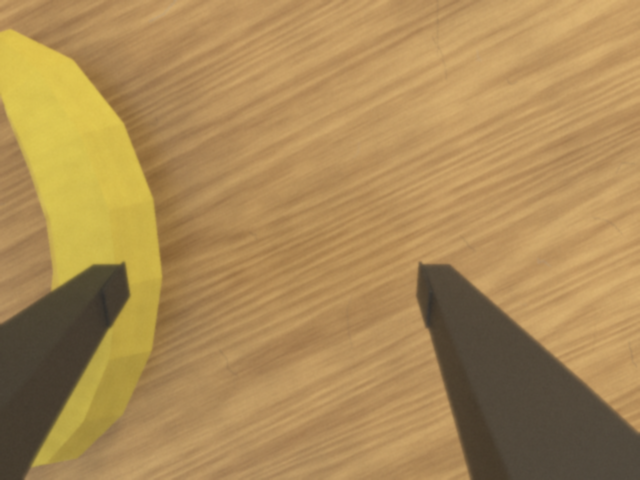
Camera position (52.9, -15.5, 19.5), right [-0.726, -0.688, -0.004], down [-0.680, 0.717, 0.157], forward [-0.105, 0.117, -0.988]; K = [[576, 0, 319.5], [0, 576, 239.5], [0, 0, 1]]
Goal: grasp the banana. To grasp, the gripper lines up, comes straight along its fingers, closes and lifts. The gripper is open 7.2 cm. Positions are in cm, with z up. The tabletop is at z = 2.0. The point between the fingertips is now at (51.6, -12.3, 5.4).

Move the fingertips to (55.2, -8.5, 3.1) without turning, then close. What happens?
It's held firmly, and lifts cleanly.

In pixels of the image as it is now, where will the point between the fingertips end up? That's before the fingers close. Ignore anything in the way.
(101, 269)

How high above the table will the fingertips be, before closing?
1.1 cm
